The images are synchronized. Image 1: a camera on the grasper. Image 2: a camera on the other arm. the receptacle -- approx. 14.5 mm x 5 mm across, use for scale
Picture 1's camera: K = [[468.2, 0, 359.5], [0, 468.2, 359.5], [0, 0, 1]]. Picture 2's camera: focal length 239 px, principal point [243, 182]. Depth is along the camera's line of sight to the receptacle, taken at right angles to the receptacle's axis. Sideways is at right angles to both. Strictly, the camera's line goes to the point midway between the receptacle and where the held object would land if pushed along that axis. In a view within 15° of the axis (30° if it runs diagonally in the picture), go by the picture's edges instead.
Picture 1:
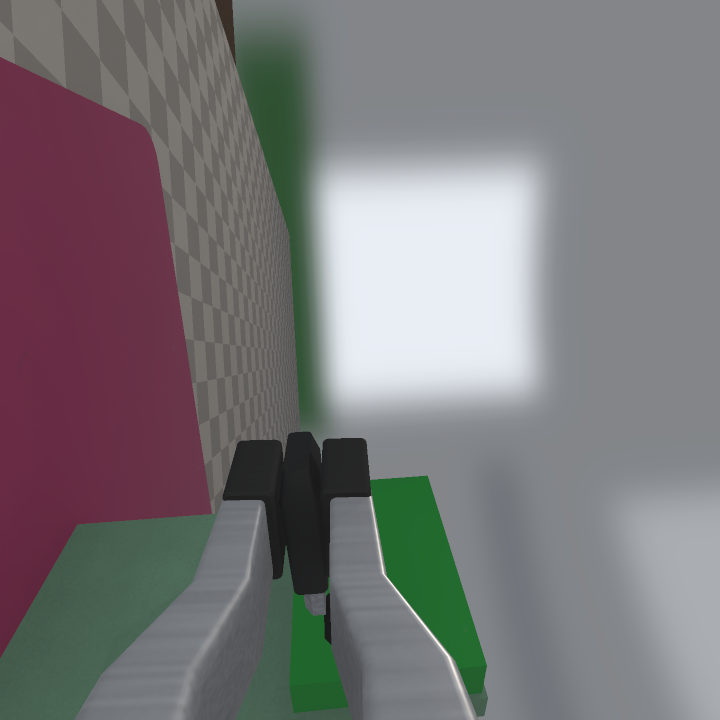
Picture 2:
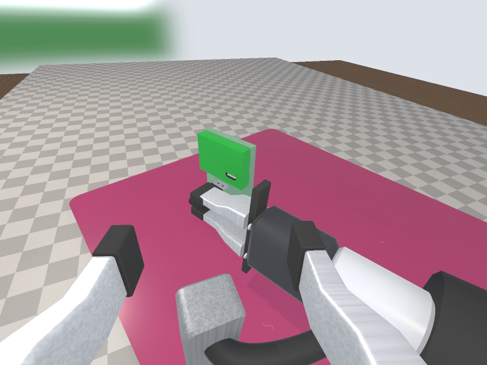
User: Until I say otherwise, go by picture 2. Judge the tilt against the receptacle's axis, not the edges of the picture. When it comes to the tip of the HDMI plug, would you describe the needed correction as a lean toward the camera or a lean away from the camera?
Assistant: Away

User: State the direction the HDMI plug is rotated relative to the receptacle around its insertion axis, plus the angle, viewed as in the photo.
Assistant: clockwise, 2.2°

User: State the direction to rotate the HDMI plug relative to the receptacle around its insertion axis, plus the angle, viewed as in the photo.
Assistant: counterclockwise, 2.2°

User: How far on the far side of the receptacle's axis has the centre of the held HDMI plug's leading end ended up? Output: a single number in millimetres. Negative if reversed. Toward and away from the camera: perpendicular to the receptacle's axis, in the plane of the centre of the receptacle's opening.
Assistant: +3

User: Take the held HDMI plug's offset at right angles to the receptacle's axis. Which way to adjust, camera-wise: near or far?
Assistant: Near.
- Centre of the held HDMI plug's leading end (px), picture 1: [316, 587]
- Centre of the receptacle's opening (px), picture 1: [334, 616]
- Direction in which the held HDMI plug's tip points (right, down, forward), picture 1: [0.05, 0.89, 0.45]
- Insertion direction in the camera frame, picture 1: [0.02, 0.88, 0.47]
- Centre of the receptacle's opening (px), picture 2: [230, 176]
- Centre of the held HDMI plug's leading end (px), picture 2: [223, 184]
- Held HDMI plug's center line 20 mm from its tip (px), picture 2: [208, 193]
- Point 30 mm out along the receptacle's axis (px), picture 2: [209, 190]
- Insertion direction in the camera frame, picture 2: [0.62, -0.44, 0.65]
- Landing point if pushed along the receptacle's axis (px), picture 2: [230, 179]
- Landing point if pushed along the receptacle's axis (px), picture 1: [319, 617]

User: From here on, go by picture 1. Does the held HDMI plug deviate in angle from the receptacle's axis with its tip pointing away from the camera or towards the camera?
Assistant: Towards
